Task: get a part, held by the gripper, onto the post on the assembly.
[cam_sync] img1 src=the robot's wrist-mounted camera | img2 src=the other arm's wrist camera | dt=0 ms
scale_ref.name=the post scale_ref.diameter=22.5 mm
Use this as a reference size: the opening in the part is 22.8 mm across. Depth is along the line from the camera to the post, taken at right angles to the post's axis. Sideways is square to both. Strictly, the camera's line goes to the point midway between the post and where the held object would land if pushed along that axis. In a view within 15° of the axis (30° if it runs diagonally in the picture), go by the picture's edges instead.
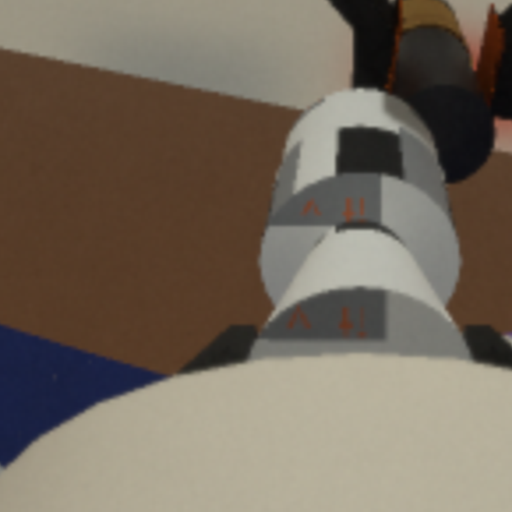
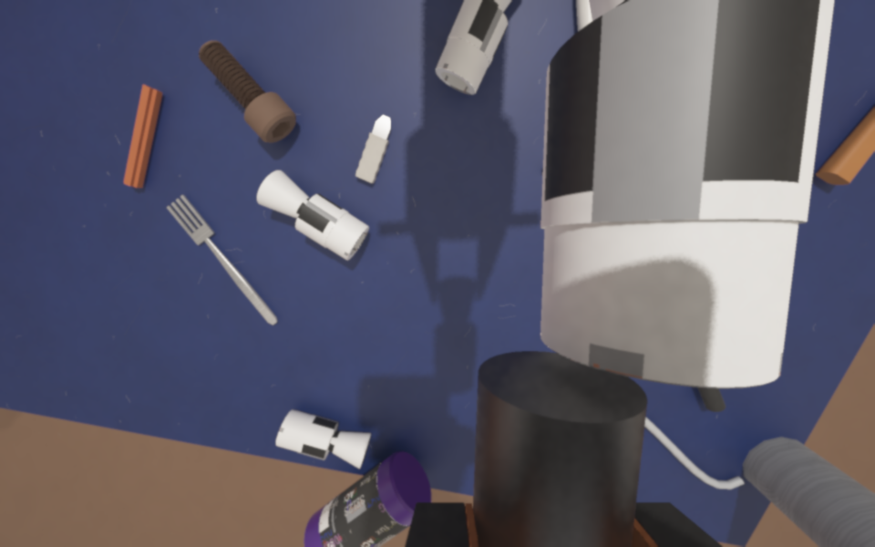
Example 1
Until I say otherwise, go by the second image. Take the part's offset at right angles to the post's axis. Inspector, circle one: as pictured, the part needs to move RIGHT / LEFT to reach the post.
Left
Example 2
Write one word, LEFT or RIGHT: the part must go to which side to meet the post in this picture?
LEFT
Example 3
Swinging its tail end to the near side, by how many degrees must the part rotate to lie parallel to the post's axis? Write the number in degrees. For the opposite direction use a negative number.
+1
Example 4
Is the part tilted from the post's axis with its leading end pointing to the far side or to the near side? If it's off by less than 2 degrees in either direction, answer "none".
none
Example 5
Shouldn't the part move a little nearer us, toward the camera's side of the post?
Yes
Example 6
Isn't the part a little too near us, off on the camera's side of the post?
No
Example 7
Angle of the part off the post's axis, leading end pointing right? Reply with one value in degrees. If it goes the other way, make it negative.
+1
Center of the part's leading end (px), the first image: [360, 160]
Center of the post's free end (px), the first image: [443, 135]
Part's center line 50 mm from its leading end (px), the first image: [360, 279]
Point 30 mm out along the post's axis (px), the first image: [455, 190]
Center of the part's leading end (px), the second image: [640, 346]
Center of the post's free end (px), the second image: [555, 378]
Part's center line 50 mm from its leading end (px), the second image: [664, 22]
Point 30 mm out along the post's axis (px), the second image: [571, 164]
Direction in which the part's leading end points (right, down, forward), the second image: [0.00, 0.99, 0.11]
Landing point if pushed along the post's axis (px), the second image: [639, 361]
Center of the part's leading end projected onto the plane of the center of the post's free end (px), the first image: [360, 156]
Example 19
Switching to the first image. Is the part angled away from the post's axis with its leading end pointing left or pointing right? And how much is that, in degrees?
0 degrees
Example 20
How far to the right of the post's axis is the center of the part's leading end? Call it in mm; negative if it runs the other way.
-17.9
